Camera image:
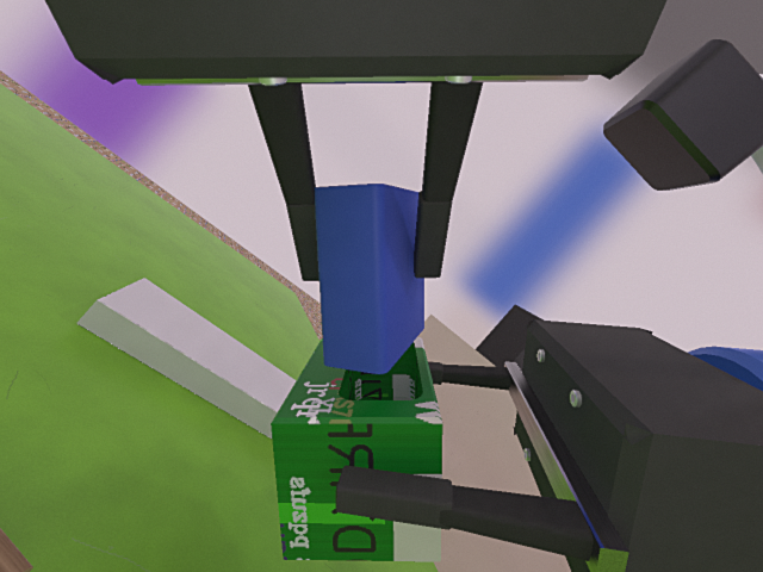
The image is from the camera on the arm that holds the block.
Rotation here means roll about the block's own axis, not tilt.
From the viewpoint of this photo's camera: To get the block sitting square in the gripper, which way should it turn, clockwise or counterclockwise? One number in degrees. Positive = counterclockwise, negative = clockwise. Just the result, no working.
23
